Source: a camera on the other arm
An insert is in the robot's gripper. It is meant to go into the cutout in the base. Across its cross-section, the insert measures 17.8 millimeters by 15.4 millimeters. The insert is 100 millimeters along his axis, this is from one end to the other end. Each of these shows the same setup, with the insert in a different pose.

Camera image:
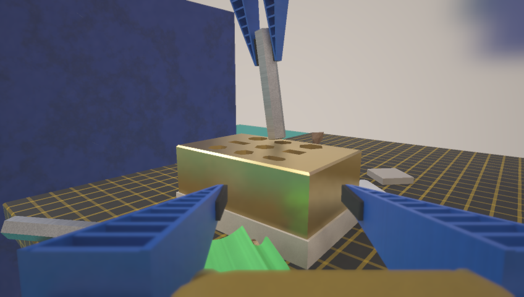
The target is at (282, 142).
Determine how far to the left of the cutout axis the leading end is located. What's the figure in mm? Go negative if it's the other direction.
5
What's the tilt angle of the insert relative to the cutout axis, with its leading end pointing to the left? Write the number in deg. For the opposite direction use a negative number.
-7.9
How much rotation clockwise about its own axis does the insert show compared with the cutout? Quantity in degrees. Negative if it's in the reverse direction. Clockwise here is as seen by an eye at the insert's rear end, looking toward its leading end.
5.5
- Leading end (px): (277, 138)
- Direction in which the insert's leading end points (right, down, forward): [0.13, 0.99, 0.11]

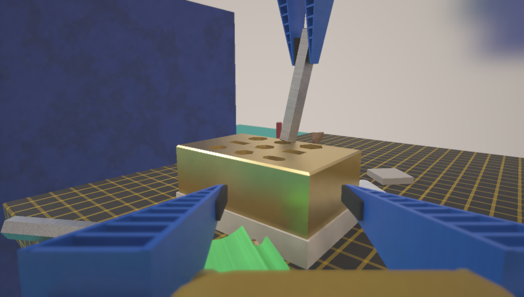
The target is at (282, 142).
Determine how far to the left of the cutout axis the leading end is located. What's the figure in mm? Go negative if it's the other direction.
-5
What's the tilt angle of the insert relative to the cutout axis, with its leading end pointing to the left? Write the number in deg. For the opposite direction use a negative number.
10.8
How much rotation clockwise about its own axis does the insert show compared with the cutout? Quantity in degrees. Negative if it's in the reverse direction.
-4.0
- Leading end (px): (287, 140)
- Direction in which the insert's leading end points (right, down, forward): [-0.19, 0.96, 0.22]

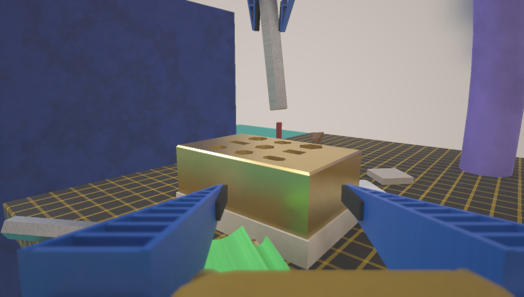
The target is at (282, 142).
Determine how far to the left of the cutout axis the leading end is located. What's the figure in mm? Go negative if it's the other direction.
4
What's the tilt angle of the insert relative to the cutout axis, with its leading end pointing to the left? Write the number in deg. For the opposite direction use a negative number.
-6.6
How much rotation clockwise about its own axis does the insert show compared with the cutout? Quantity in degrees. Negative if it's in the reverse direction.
-0.1
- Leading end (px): (278, 109)
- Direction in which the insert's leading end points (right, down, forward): [0.11, 0.99, 0.12]

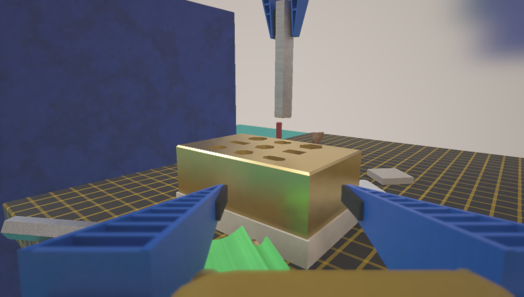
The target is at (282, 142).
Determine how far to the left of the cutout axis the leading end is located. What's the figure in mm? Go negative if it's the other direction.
0
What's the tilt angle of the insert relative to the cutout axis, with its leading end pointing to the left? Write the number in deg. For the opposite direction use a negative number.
0.0
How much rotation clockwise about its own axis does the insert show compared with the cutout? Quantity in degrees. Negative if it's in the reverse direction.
0.0
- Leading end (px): (283, 117)
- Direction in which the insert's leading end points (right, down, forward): [0.00, 0.98, 0.21]

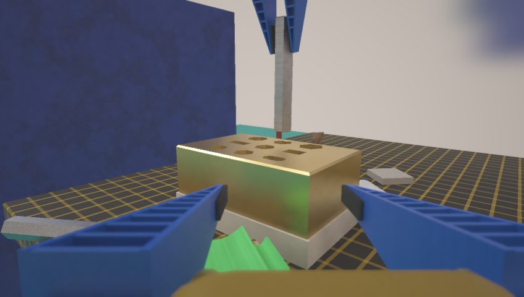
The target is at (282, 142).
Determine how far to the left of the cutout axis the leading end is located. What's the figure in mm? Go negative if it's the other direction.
0
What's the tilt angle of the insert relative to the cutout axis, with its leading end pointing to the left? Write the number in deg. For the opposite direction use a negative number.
0.1
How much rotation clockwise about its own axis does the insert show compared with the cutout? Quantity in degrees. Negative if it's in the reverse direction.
0.0
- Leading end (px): (282, 130)
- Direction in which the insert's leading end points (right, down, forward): [0.00, 0.98, 0.22]

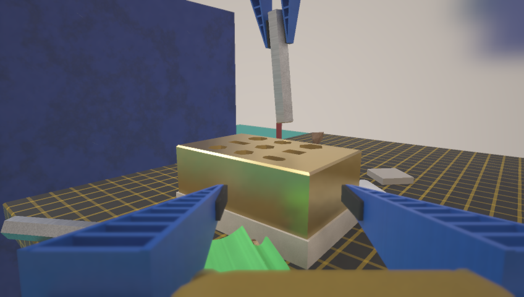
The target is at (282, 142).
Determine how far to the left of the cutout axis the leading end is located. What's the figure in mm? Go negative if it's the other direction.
-2
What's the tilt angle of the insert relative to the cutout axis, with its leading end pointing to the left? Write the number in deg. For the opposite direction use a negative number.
-5.4
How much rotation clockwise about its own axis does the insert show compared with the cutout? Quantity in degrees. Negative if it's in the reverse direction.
-1.7
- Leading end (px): (284, 122)
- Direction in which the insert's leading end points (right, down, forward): [0.08, 0.99, 0.13]

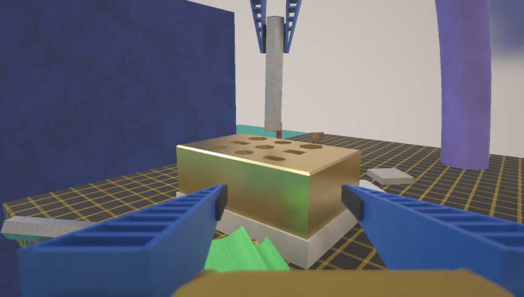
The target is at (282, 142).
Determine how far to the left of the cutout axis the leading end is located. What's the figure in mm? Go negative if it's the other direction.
10
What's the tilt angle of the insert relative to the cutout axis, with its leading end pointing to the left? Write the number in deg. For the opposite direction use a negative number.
0.7
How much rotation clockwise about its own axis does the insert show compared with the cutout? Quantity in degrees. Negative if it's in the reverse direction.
-6.6
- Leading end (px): (272, 130)
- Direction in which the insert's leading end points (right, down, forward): [-0.02, 0.98, 0.20]

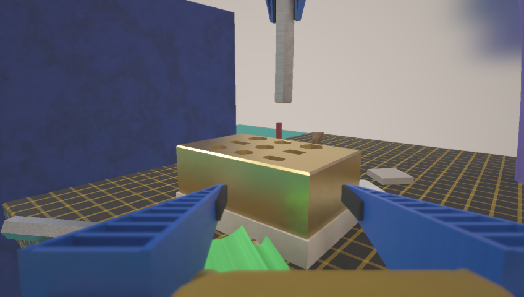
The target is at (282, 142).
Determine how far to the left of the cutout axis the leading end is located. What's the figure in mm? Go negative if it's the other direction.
0
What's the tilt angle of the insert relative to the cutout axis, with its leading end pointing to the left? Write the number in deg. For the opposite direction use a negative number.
0.2
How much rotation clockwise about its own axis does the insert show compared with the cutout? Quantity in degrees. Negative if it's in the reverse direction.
0.0
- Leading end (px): (283, 102)
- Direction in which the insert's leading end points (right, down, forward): [-0.01, 0.98, 0.22]
